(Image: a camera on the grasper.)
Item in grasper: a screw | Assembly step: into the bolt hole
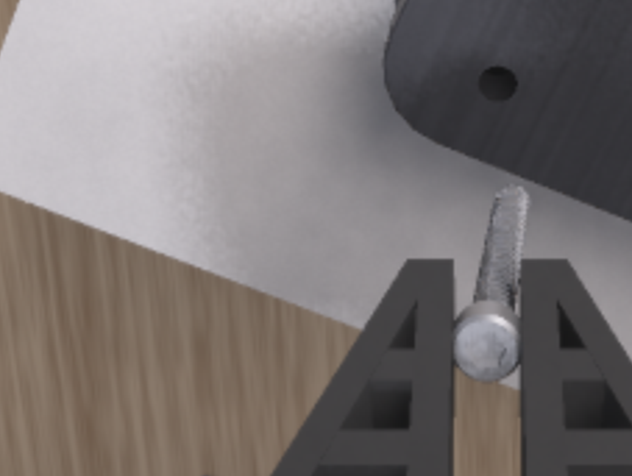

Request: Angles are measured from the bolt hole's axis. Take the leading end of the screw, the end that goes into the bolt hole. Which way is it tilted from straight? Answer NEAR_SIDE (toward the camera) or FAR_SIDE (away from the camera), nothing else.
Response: FAR_SIDE
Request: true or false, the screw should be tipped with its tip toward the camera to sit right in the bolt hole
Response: true
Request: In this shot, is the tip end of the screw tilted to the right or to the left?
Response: It's tilted to the right.
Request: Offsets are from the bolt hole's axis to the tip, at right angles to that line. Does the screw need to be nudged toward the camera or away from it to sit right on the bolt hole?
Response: Toward it
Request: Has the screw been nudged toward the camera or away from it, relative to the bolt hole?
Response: Away from it
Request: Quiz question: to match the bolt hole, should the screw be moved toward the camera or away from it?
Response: Toward it
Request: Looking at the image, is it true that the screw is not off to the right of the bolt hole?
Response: No
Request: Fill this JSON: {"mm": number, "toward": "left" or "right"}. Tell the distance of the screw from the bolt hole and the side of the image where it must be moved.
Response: {"mm": 1.4, "toward": "left"}
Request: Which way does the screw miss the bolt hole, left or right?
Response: right
